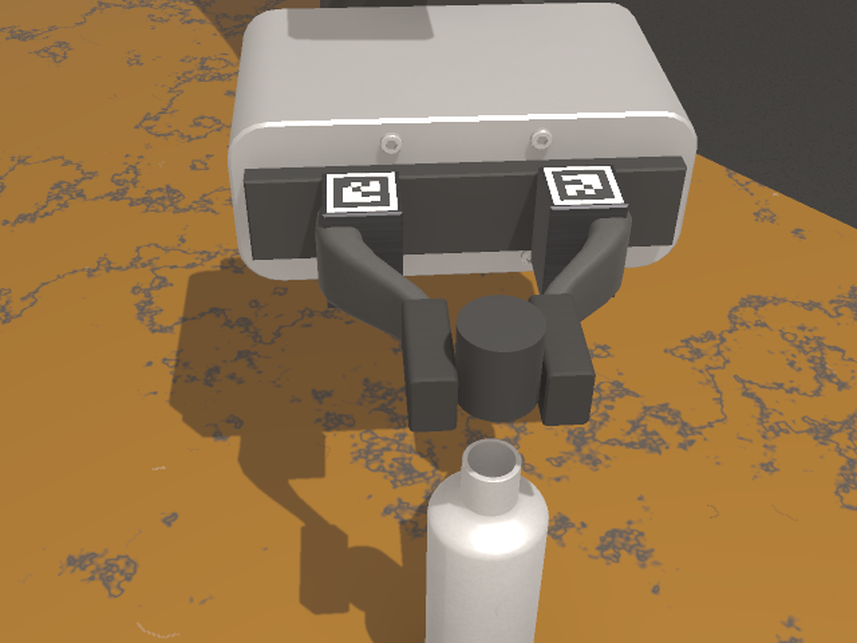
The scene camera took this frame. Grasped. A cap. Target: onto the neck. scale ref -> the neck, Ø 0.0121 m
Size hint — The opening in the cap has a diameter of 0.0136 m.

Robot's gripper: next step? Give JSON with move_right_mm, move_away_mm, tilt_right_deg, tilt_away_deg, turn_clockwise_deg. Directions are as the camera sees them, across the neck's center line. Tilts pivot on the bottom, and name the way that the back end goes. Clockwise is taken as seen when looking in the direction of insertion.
{"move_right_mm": 0.0, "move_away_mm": 0.0, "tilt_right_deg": 0, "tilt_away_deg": 0, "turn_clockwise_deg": 0}
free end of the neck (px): (491, 459)
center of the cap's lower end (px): (496, 393)
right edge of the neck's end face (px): (521, 461)
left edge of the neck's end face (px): (462, 456)
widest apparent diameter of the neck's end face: 60 px
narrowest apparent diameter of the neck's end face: 43 px
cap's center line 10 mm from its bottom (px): (499, 354)
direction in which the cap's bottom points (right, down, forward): [-0.01, 0.77, 0.64]
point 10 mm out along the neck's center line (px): (494, 424)
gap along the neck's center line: 18.4 mm
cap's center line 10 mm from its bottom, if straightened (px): (499, 354)
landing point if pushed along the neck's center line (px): (491, 459)
